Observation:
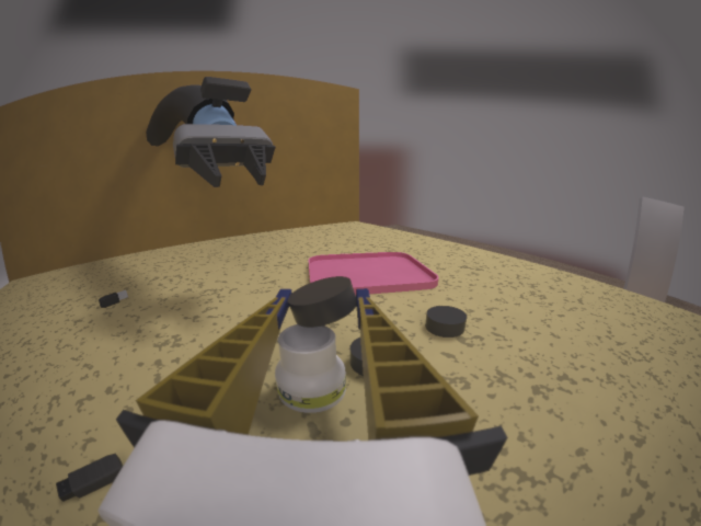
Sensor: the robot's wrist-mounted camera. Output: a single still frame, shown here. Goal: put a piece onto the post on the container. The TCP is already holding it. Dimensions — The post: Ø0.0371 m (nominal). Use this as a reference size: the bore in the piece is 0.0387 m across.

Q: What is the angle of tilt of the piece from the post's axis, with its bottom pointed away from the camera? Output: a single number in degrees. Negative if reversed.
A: -3
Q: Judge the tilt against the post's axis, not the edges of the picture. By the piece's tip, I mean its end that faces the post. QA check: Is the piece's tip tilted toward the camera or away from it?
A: The tip is tilted 3° toward the camera.
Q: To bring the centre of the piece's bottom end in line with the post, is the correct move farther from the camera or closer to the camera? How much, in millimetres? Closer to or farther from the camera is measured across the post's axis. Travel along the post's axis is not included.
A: 6.0 mm closer
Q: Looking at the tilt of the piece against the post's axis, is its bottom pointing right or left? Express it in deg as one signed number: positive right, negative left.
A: +15
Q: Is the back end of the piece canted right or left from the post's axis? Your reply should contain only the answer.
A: left
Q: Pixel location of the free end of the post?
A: (306, 336)
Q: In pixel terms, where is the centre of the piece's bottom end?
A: (326, 310)
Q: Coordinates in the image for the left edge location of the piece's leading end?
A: (295, 319)
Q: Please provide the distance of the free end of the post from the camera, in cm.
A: 18.1 cm
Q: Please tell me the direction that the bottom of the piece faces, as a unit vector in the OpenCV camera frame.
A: [0.26, 0.93, 0.27]
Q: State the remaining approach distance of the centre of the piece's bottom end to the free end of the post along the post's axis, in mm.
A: 14.4 mm
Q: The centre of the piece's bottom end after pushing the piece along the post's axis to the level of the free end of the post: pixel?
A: (326, 330)
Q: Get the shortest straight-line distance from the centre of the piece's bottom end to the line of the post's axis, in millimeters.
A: 14.6
